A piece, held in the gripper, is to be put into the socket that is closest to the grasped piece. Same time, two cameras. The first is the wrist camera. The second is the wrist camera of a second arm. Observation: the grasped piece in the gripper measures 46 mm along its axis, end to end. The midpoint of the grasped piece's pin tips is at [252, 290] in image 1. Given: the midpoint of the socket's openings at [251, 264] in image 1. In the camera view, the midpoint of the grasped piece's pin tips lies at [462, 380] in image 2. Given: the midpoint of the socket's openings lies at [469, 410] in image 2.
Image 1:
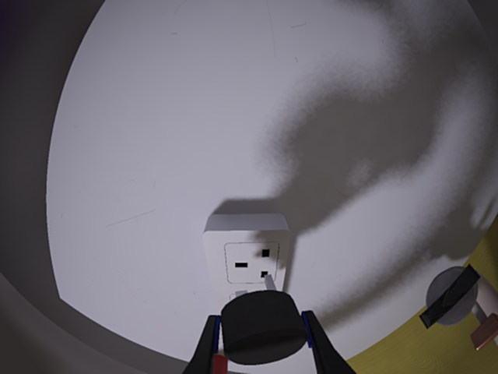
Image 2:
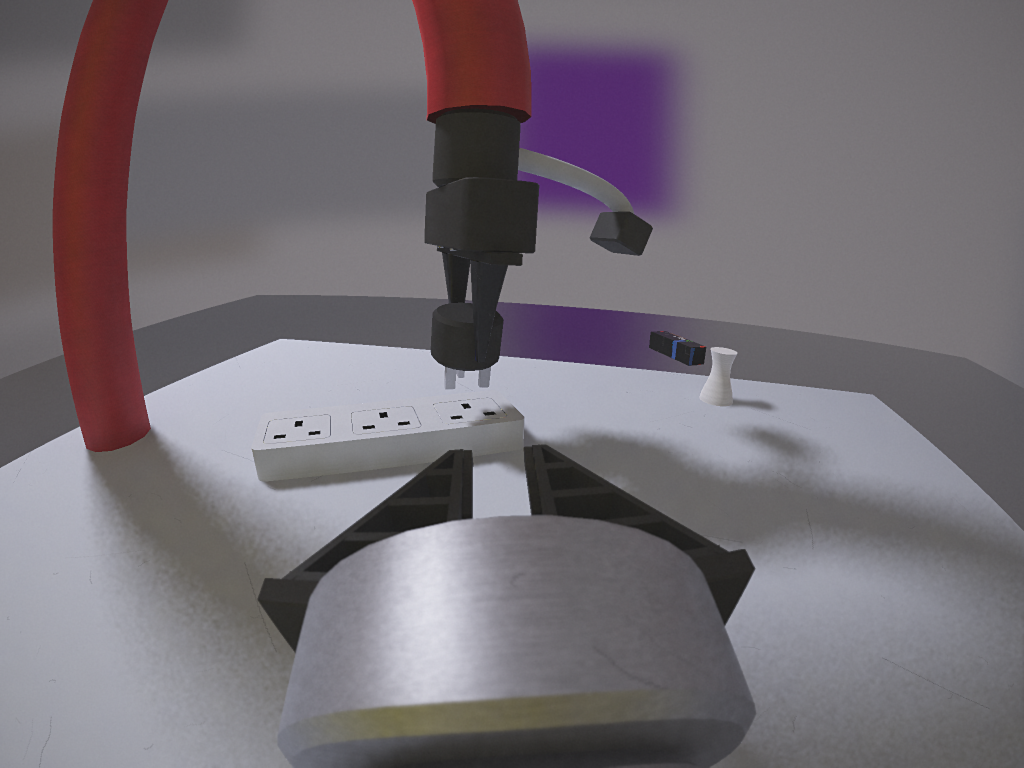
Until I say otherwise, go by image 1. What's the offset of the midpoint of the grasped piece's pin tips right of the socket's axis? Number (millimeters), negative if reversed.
-1
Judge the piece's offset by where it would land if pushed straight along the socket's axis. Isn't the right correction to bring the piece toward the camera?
Yes
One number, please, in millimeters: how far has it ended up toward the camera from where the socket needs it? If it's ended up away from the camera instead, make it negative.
-4 mm
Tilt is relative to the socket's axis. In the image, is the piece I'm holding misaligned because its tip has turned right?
No
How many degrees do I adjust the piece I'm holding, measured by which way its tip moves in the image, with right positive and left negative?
8°
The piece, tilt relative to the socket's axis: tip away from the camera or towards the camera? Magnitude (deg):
2 degrees away
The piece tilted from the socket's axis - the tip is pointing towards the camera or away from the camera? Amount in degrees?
2 degrees away
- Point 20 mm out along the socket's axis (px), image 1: [253, 286]
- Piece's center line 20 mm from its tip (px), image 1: [258, 314]
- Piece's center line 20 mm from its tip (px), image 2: [464, 351]
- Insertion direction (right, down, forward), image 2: [-0.03, 0.94, 0.33]
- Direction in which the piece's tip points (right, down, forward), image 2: [-0.11, 0.89, 0.43]
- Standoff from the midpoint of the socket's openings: 21 mm
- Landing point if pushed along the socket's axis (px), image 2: [463, 410]
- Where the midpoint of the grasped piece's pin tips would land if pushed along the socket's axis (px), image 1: [251, 268]
